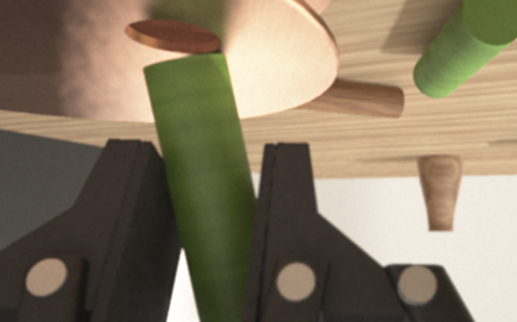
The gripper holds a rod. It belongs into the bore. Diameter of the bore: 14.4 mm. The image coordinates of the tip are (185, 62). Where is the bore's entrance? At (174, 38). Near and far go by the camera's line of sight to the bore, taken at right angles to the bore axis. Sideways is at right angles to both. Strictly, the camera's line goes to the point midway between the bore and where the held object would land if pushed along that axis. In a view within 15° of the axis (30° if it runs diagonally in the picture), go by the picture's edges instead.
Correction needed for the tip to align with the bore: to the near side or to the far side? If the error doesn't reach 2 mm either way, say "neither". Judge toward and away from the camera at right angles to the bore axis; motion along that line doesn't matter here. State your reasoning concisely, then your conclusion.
Tip at (185, 62), bore at (174, 38)
Gap along the axis ≈ 2.2 mm
Pushed straight in, it lands at (186, 50)
Its miss has a component of 10.2 px to the far side
Scale that way ≈ 2.03 px/mm
Offset = 10.2 / 2.03 = 5.0 mm
=> Near side
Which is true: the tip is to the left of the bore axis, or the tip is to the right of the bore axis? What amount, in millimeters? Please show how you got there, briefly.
Tip at (185, 62), bore at (174, 38)
Gap along the axis ≈ 2.2 mm
Pushed straight in, it lands at (186, 50)
Its miss has a component of 12.6 px right
Scale that way ≈ 6.56 px/mm
Offset = 12.6 / 6.56 = 1.9 mm
=> 1.9 mm right
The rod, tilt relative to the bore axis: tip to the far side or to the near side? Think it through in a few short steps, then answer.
If it were straight, the rod would be seen about 73° from end-on
It's seen about 82° from end-on
Its tail end leans 82 - 73 = 9° to the far side, so its tip points to the near side
=> Near side
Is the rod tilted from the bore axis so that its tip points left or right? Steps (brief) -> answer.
Tip at (185, 62)
30 mm back along its center line: (223, 236)
If it were straight, that would be at (171, 245)
The difference has a component of 52.9 px right
At about 6.37 px/mm, that's 52.9 / 6.37 = 8.3 mm
Its tail end leans asin(8.3 / 30) = 16° that way, so its tip points left
=> Left
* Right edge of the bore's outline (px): (221, 44)
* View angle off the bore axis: 70°
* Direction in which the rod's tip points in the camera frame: [-0.19, -0.98, -0.07]
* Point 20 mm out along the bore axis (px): (164, 164)
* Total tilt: 18°
